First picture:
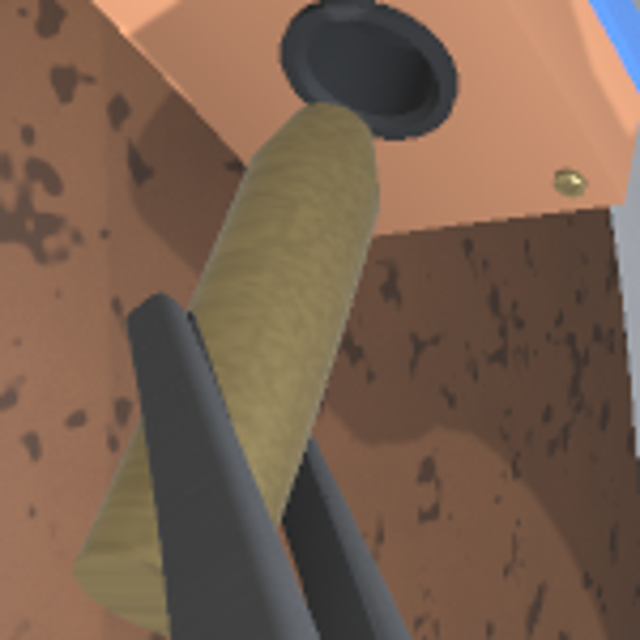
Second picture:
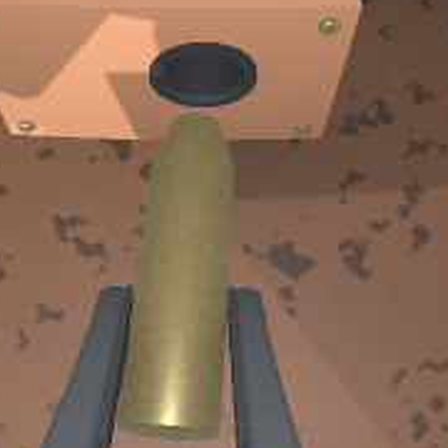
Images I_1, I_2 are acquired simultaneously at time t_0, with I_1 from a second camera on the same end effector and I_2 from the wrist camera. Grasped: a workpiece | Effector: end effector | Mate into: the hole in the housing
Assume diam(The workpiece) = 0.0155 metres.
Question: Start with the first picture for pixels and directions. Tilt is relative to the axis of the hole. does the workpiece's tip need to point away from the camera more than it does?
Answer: no

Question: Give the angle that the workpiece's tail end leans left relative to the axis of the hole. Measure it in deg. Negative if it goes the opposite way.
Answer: -2

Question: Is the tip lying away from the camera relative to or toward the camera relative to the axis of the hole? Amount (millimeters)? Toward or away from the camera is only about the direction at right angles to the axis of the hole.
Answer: 0.8 mm toward

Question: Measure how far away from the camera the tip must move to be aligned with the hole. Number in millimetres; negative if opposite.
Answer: 0.8
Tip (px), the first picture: (331, 137)
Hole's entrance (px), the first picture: (366, 76)
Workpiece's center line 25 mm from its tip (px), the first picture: (275, 295)
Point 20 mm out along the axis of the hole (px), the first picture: (317, 198)
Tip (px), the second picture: (196, 129)
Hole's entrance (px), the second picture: (203, 80)
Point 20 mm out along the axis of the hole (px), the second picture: (203, 165)
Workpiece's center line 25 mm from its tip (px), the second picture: (186, 239)
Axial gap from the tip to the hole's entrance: 11.7 mm
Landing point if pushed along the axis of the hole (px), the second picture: (196, 80)
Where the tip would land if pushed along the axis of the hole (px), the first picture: (359, 68)
